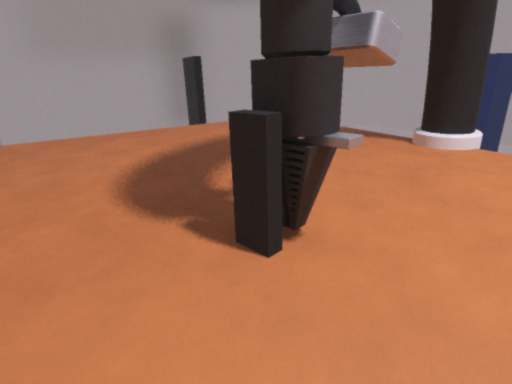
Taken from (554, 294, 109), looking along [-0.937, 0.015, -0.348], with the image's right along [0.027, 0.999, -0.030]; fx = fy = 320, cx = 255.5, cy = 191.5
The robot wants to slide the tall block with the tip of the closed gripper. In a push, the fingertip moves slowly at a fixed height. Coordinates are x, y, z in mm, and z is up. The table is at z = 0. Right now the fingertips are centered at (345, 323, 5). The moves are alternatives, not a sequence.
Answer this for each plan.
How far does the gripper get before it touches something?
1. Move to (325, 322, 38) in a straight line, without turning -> All the way
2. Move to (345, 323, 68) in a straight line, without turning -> All the way
